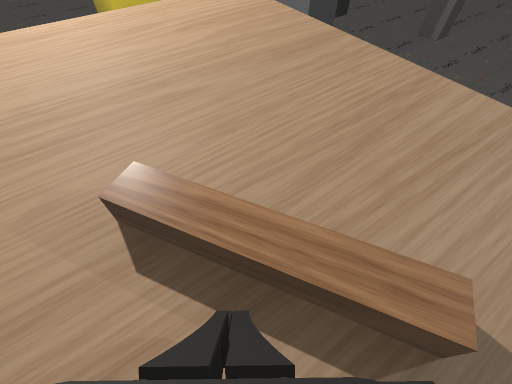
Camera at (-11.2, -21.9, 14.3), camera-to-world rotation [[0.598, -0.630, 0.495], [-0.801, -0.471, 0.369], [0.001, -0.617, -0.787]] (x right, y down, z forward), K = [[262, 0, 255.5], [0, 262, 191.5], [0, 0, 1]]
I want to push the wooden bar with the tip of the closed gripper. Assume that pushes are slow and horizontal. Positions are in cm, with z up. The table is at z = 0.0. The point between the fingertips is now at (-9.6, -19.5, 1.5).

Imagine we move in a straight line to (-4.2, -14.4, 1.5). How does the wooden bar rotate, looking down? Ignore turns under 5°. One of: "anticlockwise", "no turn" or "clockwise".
clockwise

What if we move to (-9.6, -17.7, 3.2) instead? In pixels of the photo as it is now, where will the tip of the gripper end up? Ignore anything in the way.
(198, 283)

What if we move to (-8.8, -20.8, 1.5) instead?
(266, 322)

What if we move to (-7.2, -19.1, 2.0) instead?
(257, 268)
